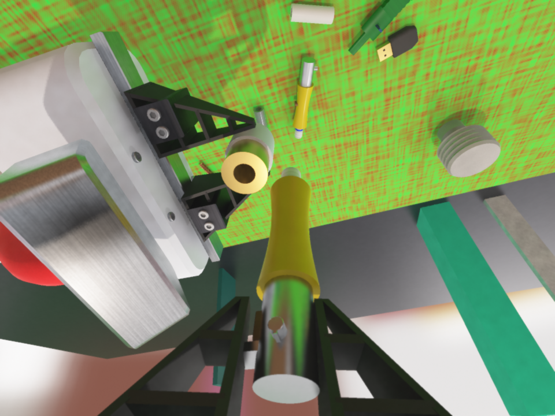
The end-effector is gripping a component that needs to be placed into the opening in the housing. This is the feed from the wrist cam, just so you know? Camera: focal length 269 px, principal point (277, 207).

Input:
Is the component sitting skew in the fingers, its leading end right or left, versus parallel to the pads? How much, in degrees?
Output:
1° right

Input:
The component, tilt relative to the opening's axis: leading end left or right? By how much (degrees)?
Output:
1° right

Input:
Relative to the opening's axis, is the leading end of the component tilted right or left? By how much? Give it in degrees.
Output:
1° right

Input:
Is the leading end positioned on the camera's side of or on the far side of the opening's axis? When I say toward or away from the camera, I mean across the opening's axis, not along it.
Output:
Camera's side

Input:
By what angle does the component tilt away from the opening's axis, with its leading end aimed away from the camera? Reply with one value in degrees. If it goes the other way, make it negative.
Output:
-2

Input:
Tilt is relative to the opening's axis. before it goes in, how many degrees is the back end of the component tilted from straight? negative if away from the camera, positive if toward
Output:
-2°
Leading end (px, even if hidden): (290, 175)
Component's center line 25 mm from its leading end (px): (290, 208)
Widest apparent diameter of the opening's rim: 23 px
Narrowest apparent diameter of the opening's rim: 20 px
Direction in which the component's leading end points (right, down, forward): [0.05, -0.57, 0.82]
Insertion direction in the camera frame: [0.03, -0.55, 0.83]
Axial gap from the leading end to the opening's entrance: 1.5 mm
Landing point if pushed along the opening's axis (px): (290, 173)
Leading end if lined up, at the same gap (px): (243, 175)
